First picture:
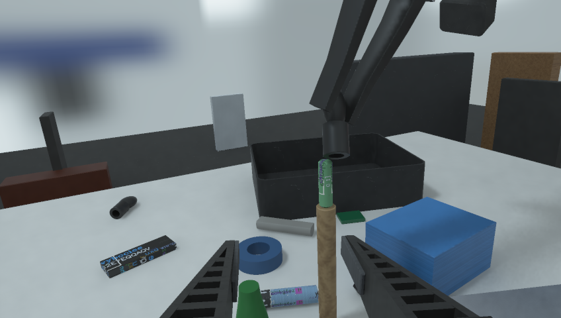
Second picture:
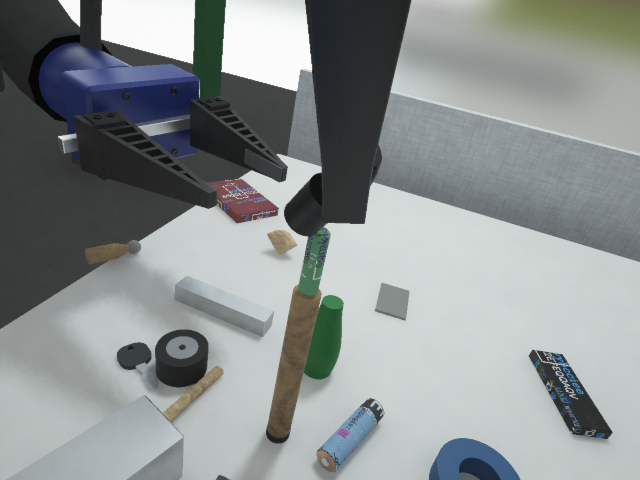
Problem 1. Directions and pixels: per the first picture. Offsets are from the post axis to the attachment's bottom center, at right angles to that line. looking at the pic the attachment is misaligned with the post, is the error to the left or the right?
to the right
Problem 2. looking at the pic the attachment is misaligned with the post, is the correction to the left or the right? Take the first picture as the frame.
to the left
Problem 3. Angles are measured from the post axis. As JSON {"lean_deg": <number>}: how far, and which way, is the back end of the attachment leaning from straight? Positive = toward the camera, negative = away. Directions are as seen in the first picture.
{"lean_deg": -34}
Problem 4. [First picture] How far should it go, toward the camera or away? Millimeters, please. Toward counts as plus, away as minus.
-5 mm
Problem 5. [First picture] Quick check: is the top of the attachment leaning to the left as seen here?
Yes.
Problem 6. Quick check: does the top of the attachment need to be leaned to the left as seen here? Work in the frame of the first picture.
No.
